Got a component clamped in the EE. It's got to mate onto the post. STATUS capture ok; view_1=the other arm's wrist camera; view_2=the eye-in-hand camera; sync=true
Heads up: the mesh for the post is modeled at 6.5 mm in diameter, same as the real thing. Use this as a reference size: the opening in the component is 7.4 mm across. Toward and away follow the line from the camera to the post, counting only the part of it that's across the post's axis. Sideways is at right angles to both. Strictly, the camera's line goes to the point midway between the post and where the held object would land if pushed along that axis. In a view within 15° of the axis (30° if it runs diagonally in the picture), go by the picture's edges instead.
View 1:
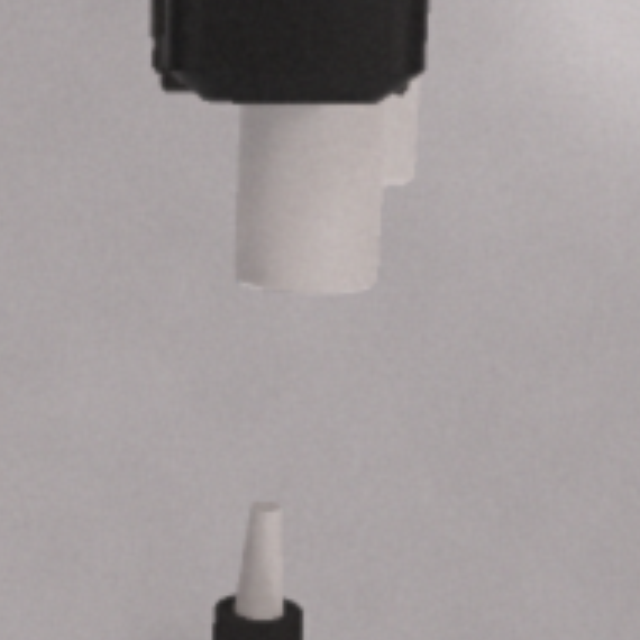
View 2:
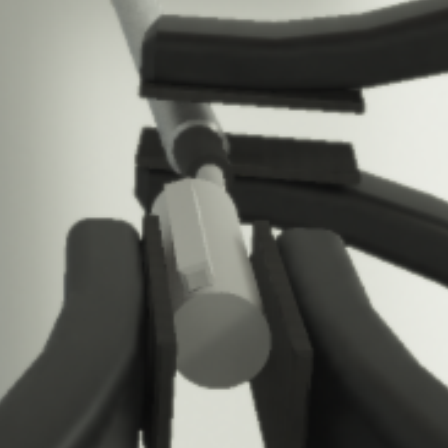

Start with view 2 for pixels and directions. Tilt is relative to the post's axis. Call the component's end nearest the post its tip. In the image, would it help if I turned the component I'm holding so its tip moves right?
No
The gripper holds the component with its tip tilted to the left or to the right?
The tip is tilted to the right.
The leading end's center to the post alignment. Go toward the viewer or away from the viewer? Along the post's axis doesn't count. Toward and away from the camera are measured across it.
Away
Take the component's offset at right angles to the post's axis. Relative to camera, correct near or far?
Far
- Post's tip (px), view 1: (265, 506)
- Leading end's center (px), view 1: (304, 281)
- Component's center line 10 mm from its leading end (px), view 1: (311, 128)
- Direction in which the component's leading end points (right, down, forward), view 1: [-0.01, 0.96, 0.27]
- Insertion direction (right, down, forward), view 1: [-0.02, 0.95, 0.31]
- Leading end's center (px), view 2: (193, 218)
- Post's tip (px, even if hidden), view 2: (217, 197)
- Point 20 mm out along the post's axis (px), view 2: (244, 259)
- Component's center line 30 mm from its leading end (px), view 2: (217, 337)
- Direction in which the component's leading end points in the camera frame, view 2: [0.05, -0.18, 0.98]
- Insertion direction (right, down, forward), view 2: [0.00, -0.16, 0.99]
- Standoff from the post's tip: 14 mm
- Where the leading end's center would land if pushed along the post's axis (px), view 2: (178, 178)
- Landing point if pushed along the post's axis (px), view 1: (291, 482)
